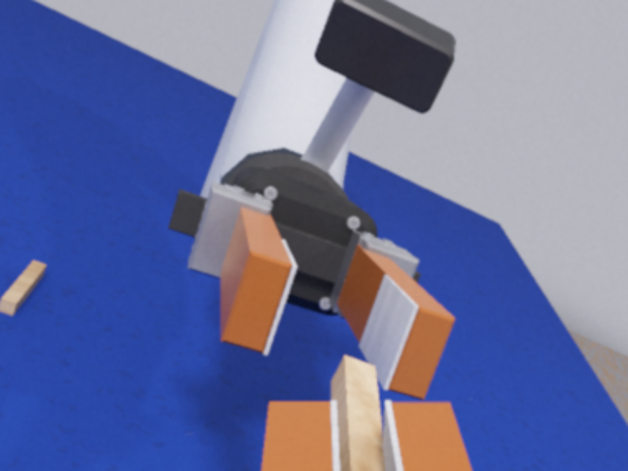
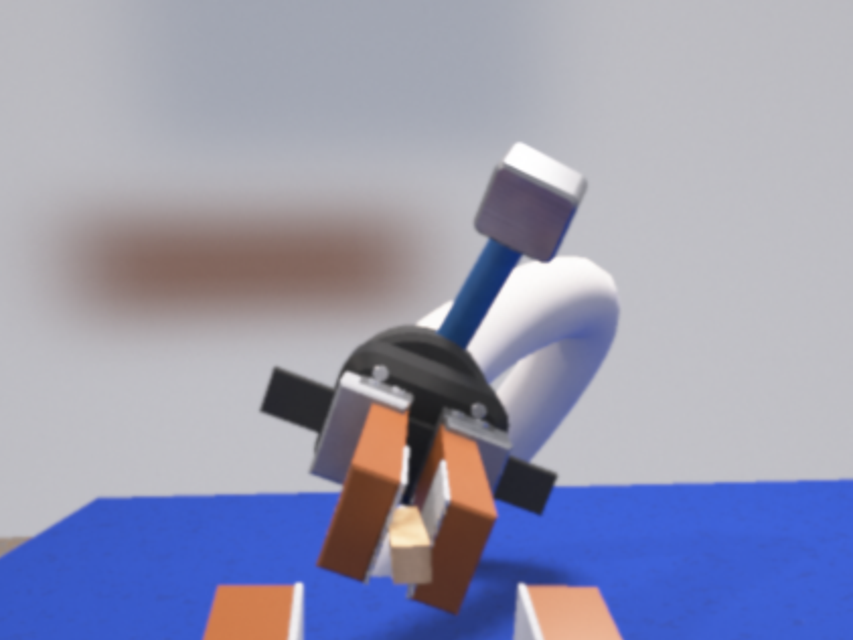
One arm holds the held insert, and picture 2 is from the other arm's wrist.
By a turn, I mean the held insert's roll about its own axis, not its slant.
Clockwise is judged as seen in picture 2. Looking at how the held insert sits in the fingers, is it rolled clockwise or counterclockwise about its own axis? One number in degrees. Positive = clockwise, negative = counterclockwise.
-23

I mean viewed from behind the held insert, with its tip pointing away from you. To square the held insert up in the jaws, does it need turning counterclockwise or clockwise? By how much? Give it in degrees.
23 deg counterclockwise

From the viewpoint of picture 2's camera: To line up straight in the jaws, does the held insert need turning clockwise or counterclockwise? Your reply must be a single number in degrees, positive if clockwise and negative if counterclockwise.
+23

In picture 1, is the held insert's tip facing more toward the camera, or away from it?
Away

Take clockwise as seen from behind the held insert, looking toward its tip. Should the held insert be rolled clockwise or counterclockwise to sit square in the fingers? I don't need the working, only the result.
Counterclockwise
